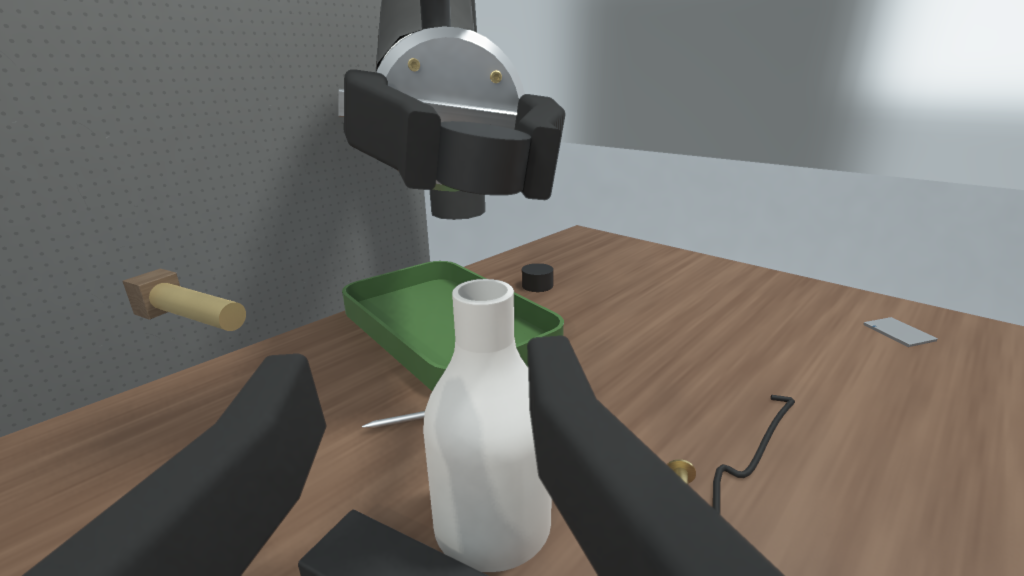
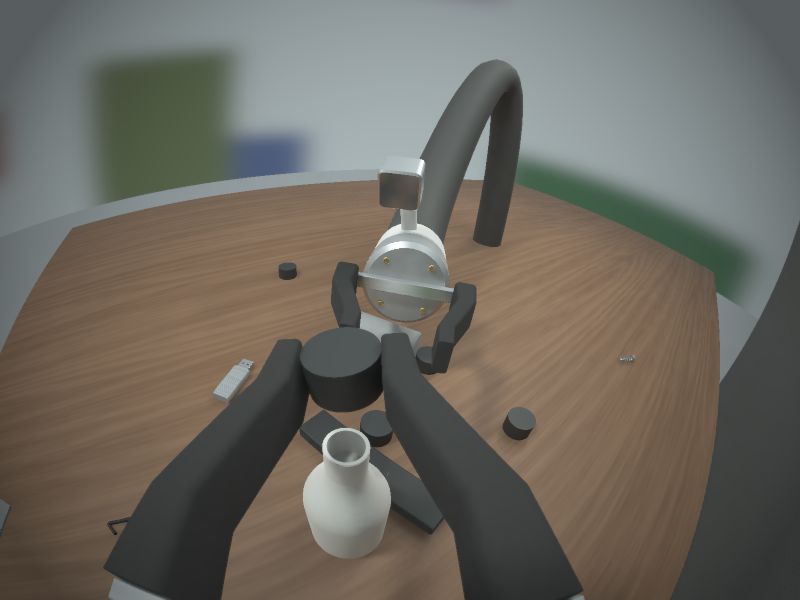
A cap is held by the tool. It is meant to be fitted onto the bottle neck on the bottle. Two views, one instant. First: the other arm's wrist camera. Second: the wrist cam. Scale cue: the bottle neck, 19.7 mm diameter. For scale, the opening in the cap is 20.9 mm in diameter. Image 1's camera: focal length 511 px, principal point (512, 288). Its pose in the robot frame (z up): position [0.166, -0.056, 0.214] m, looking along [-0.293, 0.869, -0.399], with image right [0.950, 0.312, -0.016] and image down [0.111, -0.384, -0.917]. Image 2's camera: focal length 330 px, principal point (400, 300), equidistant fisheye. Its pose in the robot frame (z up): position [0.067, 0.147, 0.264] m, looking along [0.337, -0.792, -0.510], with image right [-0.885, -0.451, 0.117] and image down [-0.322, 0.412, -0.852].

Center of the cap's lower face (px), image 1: (479, 183)
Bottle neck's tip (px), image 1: (482, 290)
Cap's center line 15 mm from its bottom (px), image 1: (485, 130)
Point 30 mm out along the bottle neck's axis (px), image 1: (479, 198)
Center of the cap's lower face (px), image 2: (346, 385)
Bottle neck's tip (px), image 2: (346, 446)
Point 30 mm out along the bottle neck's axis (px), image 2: (346, 398)
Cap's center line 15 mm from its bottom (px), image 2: (340, 349)
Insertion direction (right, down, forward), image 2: [-0.12, 0.85, 0.51]
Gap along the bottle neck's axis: 35 mm
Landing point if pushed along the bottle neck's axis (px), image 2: (346, 442)
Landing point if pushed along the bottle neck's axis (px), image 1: (483, 292)
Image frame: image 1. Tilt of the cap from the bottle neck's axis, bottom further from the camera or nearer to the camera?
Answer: Further
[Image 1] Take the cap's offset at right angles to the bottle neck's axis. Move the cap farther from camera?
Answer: Yes
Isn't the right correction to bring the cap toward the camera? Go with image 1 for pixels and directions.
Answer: No
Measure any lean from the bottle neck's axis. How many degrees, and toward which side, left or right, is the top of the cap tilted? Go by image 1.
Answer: 9 degrees, right
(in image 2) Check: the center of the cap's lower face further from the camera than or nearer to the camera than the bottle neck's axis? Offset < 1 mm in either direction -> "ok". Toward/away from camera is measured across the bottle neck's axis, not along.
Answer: Further
